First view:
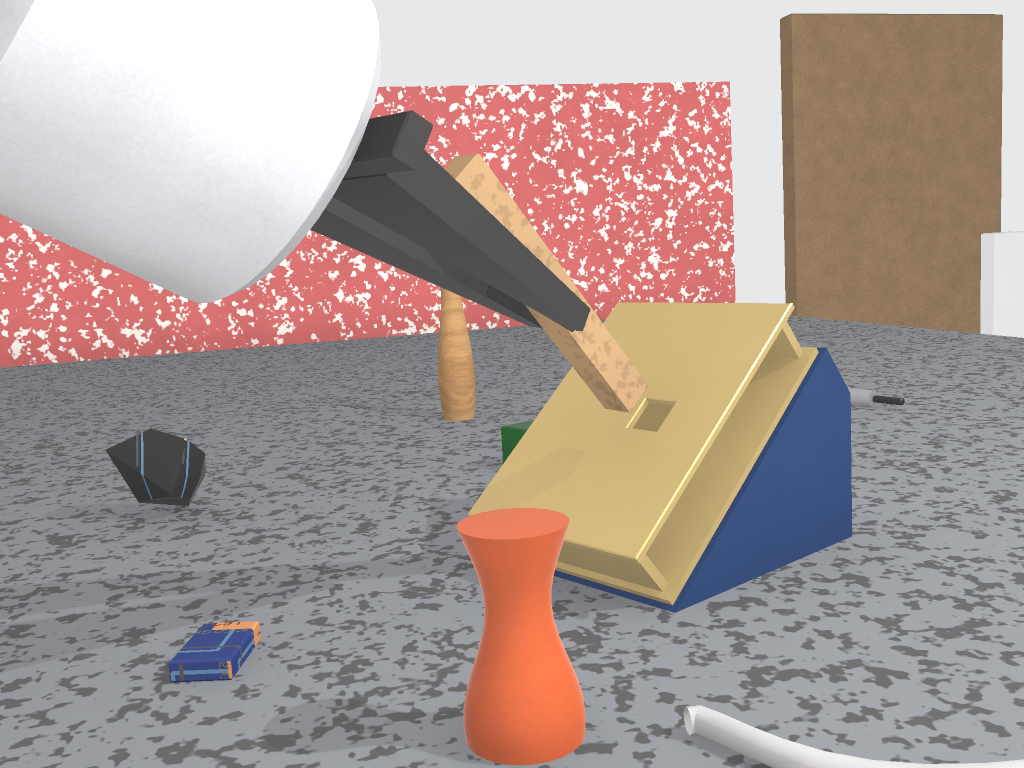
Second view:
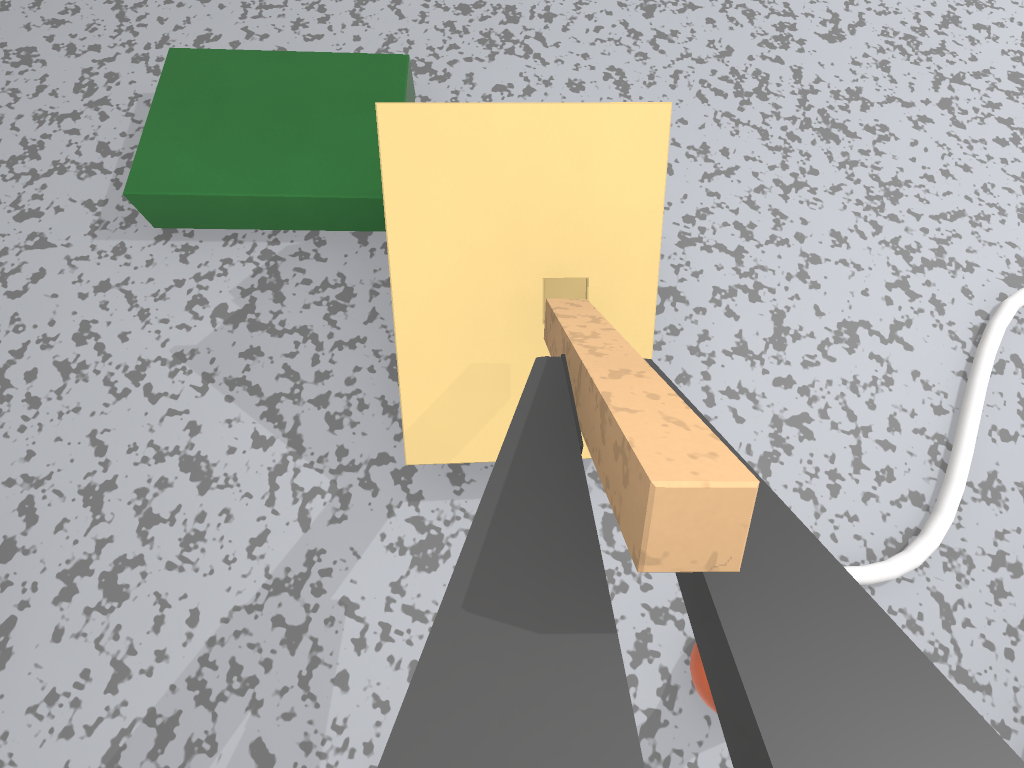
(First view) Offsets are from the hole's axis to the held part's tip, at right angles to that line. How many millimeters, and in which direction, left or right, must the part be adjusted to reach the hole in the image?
3.1 mm, right
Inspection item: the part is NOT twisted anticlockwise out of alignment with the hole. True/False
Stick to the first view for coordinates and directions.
True
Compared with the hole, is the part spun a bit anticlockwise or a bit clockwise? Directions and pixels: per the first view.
clockwise
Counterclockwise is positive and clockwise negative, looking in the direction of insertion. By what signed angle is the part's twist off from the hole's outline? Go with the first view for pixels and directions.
-3°
